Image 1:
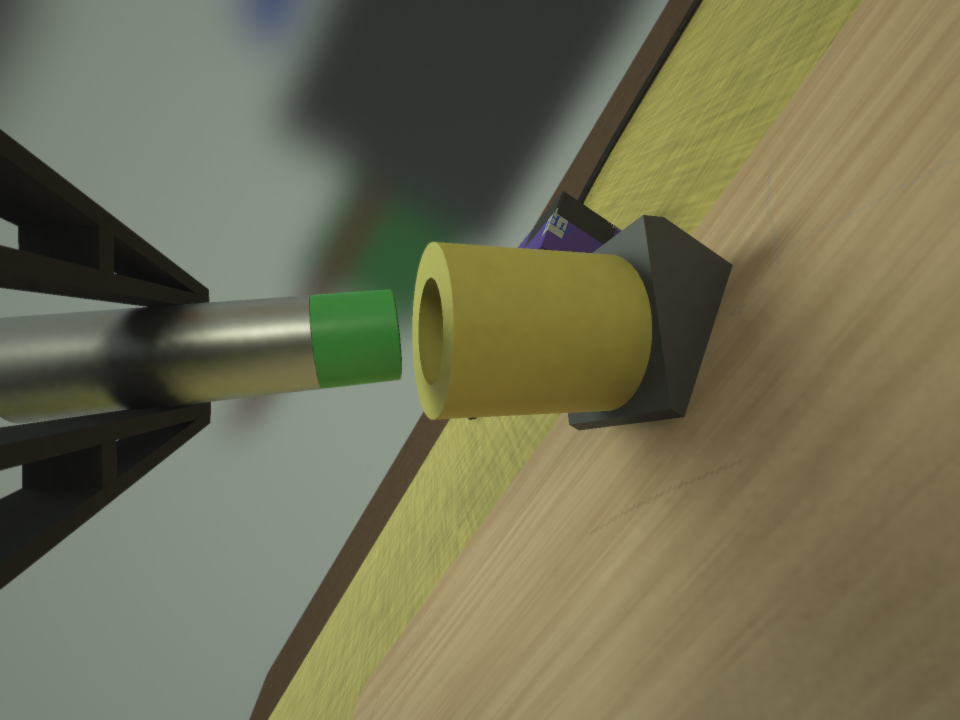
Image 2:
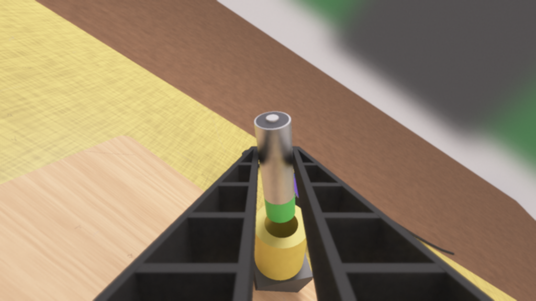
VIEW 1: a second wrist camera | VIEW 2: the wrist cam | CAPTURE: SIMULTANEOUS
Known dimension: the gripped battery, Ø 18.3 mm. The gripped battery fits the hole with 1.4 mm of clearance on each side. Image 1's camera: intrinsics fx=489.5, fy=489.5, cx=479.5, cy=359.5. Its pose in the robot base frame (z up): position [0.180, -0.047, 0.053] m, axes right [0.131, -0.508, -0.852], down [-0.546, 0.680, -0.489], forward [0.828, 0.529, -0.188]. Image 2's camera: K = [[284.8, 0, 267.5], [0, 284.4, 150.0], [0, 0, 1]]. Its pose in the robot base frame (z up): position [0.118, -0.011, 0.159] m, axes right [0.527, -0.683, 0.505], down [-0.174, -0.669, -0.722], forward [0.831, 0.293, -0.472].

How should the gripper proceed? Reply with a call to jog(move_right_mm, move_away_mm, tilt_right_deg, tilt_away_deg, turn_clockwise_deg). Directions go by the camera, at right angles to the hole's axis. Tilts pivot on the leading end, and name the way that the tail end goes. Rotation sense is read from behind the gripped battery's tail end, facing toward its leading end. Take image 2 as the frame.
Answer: jog(0.9, -4.3, 6, -5, 0)
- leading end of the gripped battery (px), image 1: (396, 334)
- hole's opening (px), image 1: (429, 331)
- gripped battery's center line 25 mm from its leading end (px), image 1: (264, 347)
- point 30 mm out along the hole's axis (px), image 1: (263, 330)
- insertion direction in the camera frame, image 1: [0.95, -0.01, 0.33]
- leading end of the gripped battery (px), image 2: (280, 211)
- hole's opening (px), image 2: (281, 223)
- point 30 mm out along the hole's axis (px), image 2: (283, 190)
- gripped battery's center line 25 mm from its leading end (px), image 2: (277, 181)
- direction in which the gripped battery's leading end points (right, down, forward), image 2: [0.09, 0.82, 0.57]
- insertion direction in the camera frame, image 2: [-0.01, 0.76, 0.65]
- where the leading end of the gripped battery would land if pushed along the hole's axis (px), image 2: (280, 217)
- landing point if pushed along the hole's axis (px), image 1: (424, 335)
